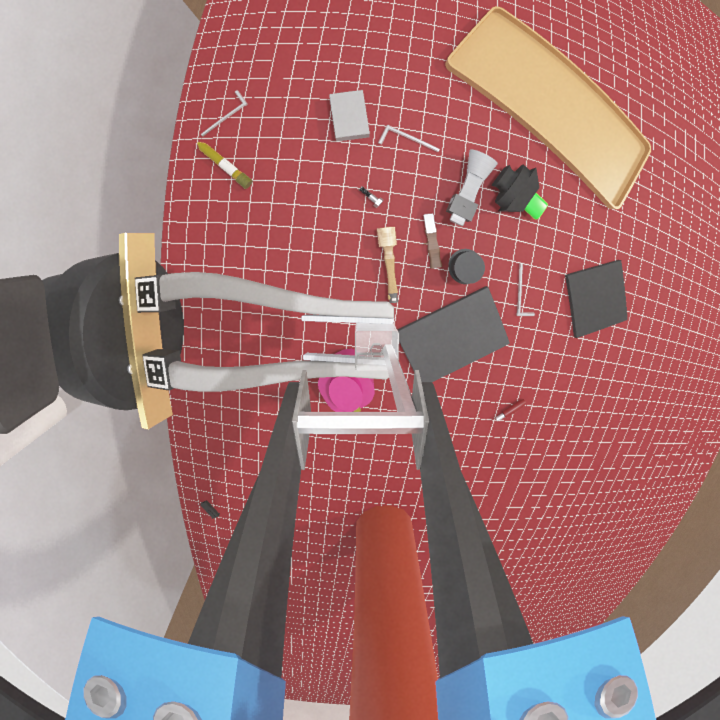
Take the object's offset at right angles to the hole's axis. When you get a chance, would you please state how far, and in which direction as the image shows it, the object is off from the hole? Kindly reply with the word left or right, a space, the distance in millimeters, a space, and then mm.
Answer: right 3.4 mm
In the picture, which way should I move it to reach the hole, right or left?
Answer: left
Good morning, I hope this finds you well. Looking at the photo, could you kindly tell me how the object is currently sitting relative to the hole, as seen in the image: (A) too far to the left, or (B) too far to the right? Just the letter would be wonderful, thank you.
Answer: B
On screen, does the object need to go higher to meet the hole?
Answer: No
